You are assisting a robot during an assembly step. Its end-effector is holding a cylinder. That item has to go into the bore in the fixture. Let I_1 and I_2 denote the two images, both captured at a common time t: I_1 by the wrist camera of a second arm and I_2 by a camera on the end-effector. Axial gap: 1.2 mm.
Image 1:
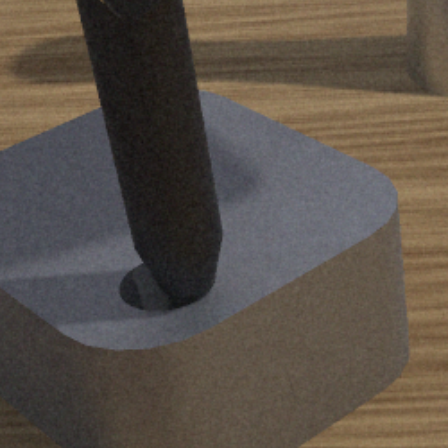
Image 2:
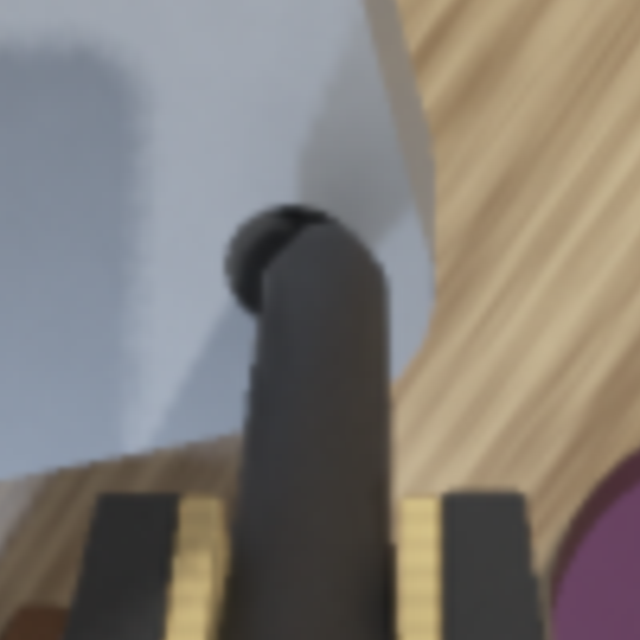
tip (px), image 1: [187, 280]
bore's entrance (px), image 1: [167, 282]
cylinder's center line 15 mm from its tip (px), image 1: [162, 160]
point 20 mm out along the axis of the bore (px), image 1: [128, 117]
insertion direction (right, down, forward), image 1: [0.05, 0.75, 0.66]
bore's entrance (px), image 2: [293, 268]
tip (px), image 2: [327, 258]
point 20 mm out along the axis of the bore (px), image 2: [268, 409]
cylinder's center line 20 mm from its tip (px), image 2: [319, 399]
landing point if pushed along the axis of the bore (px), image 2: [328, 251]
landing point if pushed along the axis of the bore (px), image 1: [189, 289]
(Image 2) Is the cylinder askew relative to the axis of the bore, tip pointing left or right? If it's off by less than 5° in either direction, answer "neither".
neither
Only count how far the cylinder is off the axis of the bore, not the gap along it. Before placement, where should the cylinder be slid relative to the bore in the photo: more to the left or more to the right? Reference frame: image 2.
It should be slid more to the left.
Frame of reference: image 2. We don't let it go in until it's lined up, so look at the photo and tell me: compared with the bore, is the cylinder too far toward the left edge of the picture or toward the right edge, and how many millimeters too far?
Toward the right edge, 2.4 mm
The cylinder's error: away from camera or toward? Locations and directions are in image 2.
Toward the camera.
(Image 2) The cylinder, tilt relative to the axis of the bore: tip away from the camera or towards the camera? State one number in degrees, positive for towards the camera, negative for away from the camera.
0
